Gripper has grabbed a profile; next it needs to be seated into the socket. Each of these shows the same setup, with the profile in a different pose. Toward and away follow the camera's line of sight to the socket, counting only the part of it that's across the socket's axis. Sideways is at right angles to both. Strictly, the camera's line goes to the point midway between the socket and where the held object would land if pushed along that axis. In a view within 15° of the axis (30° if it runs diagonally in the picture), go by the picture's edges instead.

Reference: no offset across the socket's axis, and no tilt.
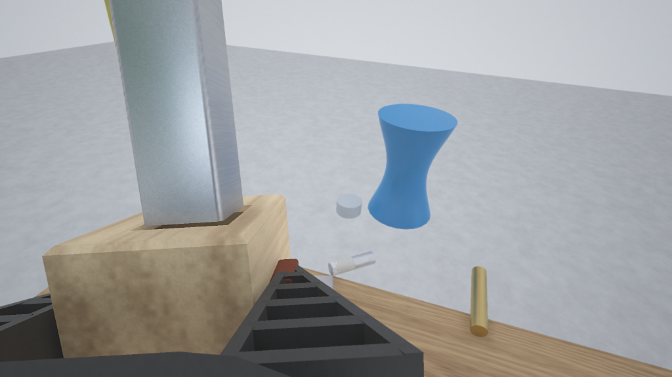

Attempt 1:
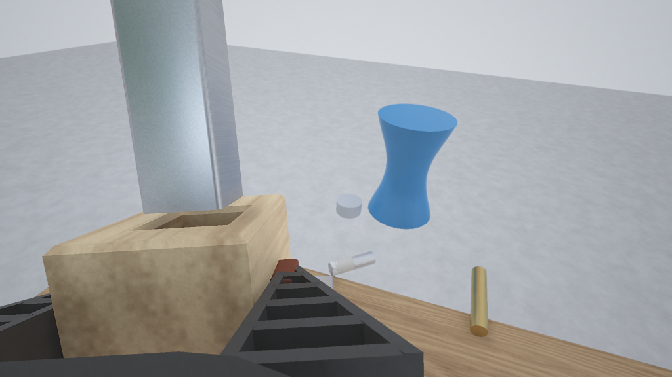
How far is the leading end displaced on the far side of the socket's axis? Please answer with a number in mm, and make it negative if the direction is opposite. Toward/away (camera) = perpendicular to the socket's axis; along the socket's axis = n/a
0

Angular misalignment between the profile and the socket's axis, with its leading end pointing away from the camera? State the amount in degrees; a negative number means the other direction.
0

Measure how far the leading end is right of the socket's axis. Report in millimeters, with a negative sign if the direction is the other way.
0

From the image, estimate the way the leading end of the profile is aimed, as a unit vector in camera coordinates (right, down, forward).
[0.06, 0.99, 0.15]

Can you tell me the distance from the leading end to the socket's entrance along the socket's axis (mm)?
3

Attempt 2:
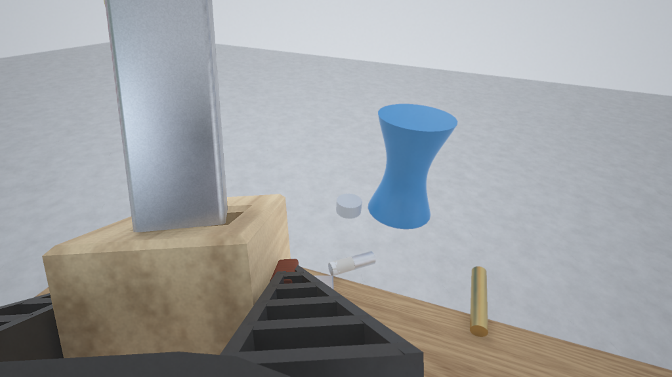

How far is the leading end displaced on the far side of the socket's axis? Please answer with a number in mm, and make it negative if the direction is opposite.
-4

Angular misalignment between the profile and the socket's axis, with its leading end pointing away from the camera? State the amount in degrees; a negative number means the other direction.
1

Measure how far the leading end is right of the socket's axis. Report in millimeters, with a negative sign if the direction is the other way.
-3

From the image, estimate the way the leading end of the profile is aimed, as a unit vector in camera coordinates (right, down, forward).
[0.02, 0.99, 0.16]

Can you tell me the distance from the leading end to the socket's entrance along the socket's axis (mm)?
1

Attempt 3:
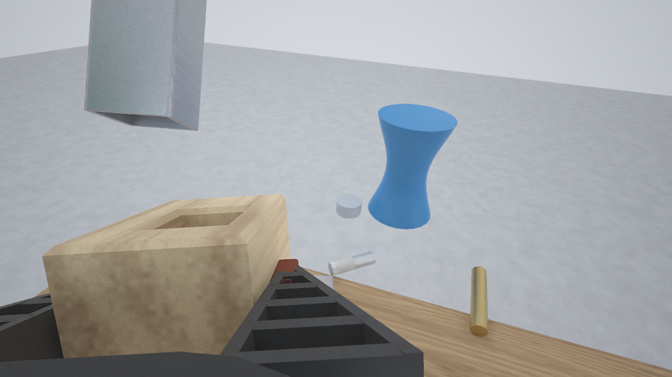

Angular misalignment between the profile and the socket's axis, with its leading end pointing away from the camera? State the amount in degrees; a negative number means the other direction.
-5

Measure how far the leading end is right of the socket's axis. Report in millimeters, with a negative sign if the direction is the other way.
-9

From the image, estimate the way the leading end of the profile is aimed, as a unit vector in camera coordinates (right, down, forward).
[-0.06, 1.00, 0.00]

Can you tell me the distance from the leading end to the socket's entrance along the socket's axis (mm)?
26

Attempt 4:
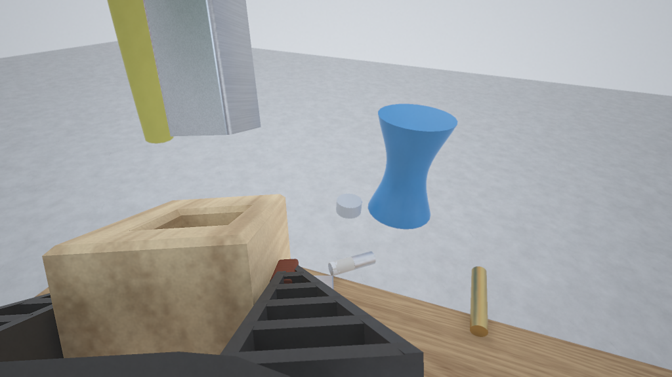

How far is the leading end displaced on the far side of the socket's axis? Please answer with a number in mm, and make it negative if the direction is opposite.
12

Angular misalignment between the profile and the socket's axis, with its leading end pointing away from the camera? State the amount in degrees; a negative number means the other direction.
7

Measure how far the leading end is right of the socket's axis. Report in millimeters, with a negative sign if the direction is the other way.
8

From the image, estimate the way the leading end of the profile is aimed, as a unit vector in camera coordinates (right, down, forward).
[0.05, 0.96, 0.29]

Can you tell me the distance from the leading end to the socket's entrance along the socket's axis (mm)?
23

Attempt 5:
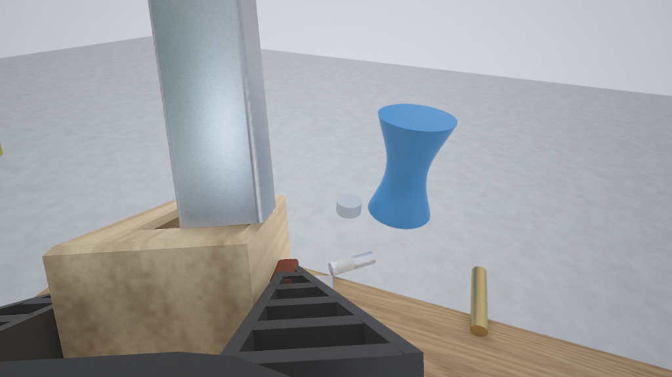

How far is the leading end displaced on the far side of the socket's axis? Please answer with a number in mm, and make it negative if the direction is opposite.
-8

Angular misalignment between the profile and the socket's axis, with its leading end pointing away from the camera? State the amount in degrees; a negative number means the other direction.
-1

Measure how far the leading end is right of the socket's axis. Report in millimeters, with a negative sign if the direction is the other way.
9

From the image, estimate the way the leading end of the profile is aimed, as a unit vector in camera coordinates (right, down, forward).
[0.07, 0.99, 0.14]

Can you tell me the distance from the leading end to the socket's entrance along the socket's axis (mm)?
0

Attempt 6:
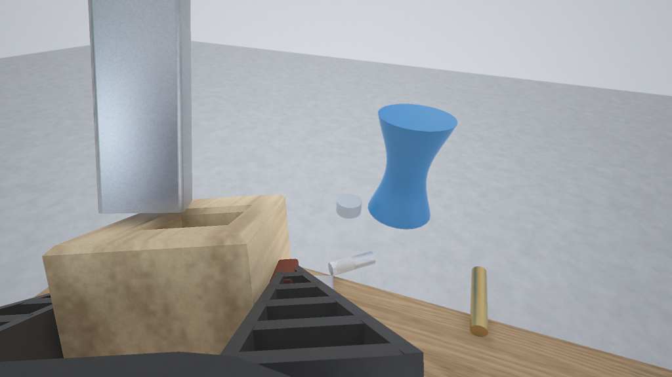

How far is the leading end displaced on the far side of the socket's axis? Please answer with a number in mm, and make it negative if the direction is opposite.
11

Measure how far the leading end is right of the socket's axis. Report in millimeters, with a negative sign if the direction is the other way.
-12

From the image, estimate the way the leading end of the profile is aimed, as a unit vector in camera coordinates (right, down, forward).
[-0.05, 0.99, 0.13]

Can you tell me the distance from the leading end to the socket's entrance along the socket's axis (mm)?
3

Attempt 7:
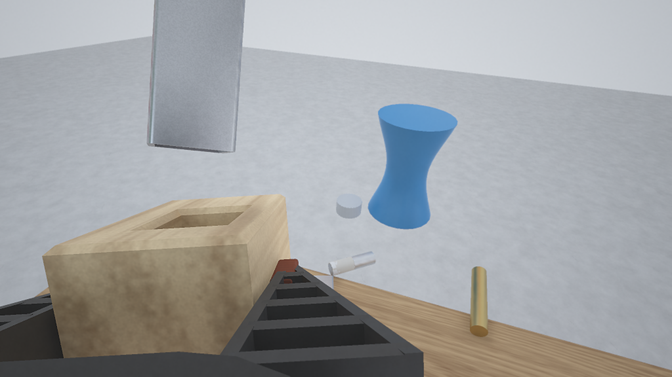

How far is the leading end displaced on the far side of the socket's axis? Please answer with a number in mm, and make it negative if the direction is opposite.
0

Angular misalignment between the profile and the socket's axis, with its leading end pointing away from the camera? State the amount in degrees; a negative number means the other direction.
-3

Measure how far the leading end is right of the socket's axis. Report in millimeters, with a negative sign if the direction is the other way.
0

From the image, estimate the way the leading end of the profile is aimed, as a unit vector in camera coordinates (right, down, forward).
[-0.08, 1.00, 0.04]

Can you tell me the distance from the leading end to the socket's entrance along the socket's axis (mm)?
19
